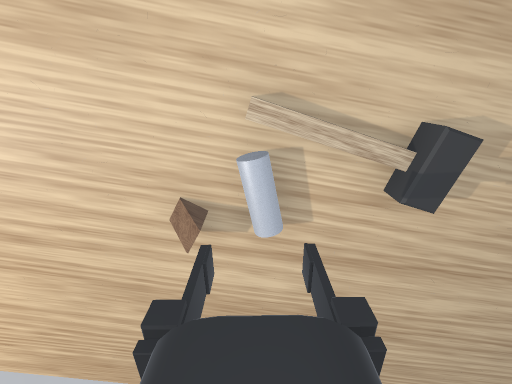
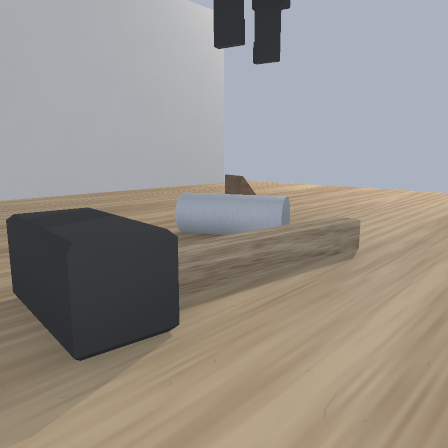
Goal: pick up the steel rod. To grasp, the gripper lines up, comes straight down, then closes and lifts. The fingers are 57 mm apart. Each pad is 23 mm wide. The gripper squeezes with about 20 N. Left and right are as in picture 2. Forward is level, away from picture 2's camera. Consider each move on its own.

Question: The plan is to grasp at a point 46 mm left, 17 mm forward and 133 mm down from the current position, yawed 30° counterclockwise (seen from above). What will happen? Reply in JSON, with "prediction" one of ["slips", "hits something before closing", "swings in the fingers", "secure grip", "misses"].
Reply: {"prediction": "swings in the fingers"}

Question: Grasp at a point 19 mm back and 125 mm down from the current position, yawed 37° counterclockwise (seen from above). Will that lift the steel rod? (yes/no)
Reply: no

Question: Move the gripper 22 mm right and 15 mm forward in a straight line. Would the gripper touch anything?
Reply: No.

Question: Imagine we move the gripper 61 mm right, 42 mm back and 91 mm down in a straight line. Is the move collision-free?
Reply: Yes.

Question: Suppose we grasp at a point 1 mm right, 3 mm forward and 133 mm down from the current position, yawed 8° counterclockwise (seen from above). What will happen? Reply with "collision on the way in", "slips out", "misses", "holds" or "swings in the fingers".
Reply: holds
